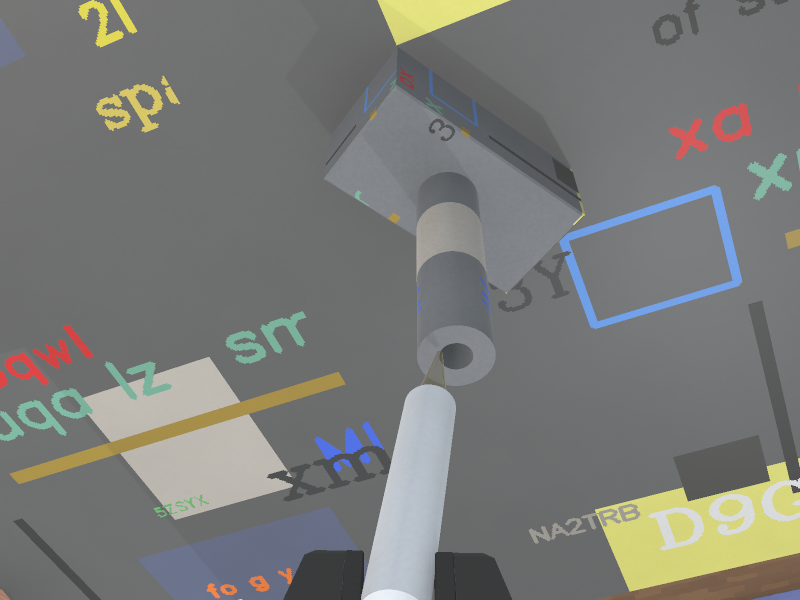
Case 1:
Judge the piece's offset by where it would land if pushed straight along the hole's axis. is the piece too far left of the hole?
yes
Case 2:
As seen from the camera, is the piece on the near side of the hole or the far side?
near
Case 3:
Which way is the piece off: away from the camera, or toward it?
toward
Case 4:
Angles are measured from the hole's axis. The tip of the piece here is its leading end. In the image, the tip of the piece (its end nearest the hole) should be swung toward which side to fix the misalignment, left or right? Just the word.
left
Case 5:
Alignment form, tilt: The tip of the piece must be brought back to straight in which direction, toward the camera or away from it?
The tip must be brought back 10.7° toward the camera.
